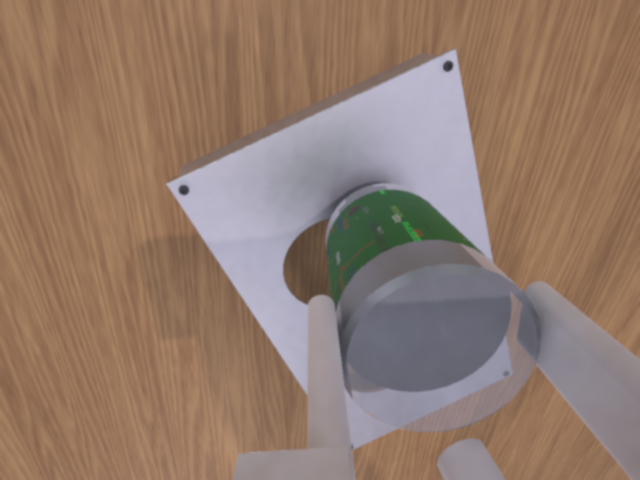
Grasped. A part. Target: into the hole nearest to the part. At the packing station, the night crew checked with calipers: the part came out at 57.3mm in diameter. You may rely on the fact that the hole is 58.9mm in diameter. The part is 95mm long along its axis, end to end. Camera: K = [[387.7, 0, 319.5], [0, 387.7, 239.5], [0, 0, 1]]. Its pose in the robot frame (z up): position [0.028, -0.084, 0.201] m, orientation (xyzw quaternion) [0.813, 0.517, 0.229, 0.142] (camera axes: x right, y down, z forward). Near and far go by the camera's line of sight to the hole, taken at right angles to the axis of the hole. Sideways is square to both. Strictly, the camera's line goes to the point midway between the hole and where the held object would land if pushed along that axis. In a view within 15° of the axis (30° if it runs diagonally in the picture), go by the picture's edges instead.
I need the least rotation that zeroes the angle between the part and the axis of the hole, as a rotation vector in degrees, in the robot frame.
[-8, 11, 0]

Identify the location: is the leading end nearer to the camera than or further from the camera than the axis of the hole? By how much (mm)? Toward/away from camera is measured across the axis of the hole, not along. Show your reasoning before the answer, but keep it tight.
Leading end at (381, 238), hole at (335, 265)
Gap along the axis ≈ 12.5 mm
Pushed straight in, it lands at (373, 227)
Its miss has a component of 12.8 px nearer to the camera
Scale that way ≈ 1.52 px/mm
Offset = 12.8 / 1.52 = 8.4 mm
So: Nearer, 8.4 mm

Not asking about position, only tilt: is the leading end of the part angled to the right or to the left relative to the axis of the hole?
Right

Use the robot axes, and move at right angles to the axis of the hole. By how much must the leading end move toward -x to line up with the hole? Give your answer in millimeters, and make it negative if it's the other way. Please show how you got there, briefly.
Move to the right ≈ -28.1 mm, along [-0.14, 0.99, 0.00]
Move further from the camera ≈ 8.4 mm, along [0.99, 0.14, 0.00]
x: -28.1 × -0.14 + 8.4 × 0.99 = 12.3 mm
So: -12.3

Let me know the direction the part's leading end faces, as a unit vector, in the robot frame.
[0.19, 0.13, -0.97]

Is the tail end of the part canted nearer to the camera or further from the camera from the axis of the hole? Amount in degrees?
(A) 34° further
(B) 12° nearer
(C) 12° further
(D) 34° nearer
B

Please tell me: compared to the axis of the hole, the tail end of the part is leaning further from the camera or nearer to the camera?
Nearer
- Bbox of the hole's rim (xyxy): [282, 217, 386, 308]
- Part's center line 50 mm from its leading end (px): (404, 284)
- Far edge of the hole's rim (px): (358, 299)
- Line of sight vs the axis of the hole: 36°
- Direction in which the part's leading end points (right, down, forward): [-0.03, -0.36, 0.93]
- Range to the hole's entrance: 21.4 cm
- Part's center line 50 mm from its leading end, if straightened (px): (427, 296)
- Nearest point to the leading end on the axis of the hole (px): (342, 277)
